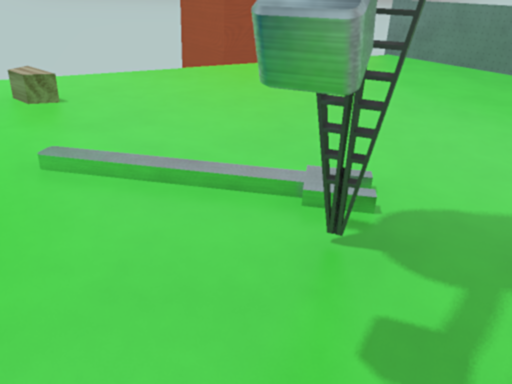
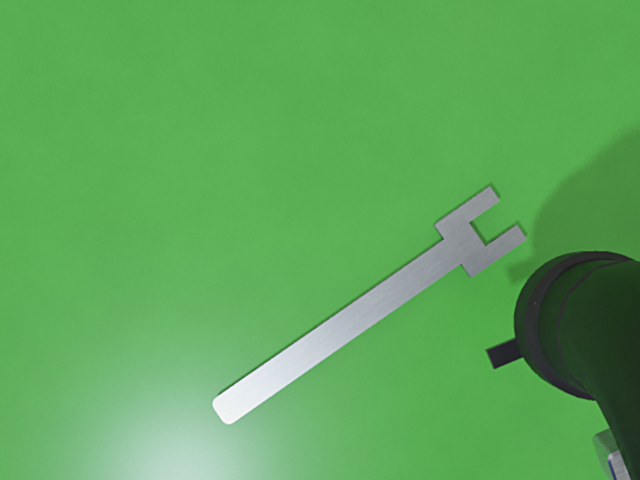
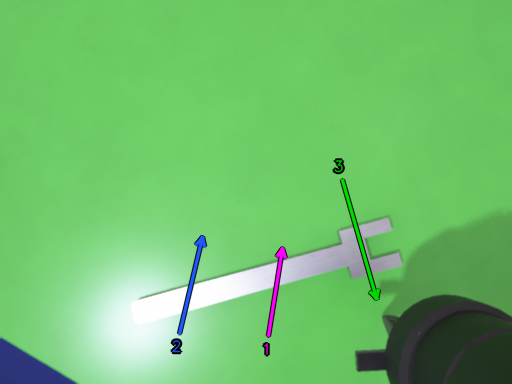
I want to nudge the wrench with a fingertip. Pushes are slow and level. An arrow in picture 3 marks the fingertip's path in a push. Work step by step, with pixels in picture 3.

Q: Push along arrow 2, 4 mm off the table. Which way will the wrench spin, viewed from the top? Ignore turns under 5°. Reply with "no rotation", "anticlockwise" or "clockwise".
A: Center of mass: (276, 273)
Path: (179, 333) to (202, 237)
Looking along the push, its line passes 70 mm left of the center of mass.
Pushing on the left turns it clockwise.
Answer: clockwise
